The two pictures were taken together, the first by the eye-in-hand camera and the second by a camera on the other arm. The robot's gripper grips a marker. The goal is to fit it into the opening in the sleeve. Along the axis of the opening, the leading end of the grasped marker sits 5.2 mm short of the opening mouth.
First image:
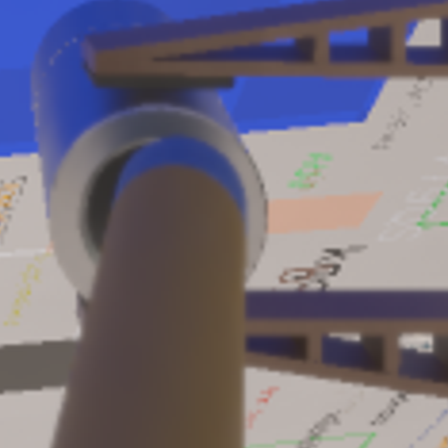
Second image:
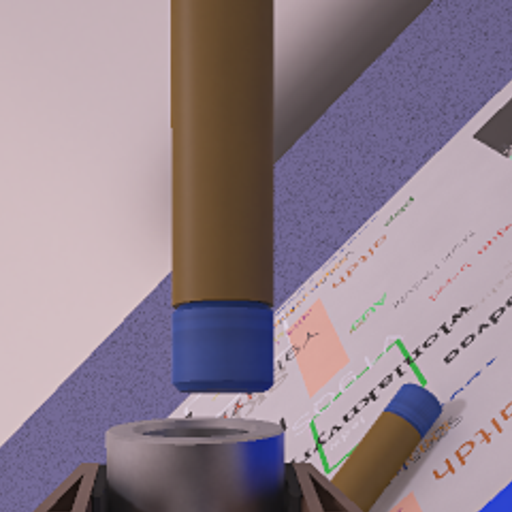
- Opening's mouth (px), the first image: [158, 217]
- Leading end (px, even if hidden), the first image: [181, 198]
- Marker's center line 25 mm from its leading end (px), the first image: [170, 283]
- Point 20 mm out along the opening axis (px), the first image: [180, 288]
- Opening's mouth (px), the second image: [194, 428]
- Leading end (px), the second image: [223, 391]
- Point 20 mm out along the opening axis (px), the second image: [192, 280]
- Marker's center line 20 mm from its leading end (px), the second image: [223, 242]
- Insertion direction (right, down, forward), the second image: [0.02, 0.98, 0.20]
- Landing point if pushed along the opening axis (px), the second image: [223, 429]
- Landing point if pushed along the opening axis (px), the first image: [175, 182]

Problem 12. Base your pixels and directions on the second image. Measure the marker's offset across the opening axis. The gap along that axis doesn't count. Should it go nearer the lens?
No

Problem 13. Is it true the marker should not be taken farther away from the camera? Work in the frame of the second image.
No

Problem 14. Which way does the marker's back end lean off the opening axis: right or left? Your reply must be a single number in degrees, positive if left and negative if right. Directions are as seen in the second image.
-1

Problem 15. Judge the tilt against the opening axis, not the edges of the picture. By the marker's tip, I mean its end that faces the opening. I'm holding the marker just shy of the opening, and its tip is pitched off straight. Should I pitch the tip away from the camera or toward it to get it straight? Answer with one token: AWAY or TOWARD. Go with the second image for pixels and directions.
AWAY

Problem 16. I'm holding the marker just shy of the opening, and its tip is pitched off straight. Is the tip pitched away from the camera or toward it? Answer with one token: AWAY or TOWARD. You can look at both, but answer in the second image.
TOWARD
